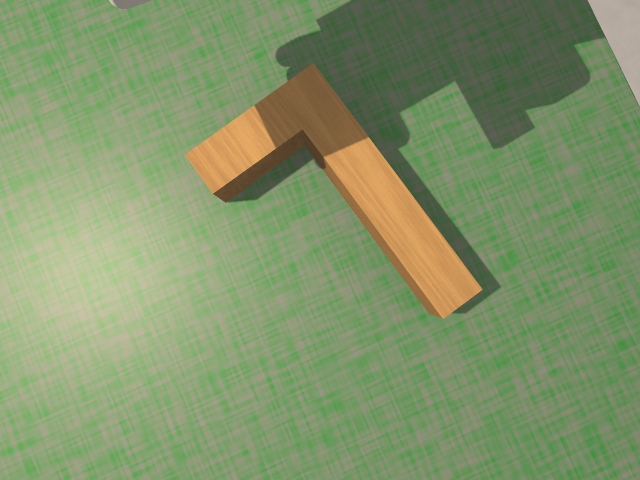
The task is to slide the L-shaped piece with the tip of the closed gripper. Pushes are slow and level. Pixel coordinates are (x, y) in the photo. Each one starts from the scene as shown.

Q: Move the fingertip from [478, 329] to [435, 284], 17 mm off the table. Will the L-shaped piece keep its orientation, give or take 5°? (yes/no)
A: yes

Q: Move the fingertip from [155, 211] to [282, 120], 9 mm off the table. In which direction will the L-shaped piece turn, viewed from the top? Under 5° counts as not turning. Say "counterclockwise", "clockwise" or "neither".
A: clockwise

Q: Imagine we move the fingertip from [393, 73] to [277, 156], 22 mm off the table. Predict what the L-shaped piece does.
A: It slides, and turns counterclockwise by about 35° (seen from above).
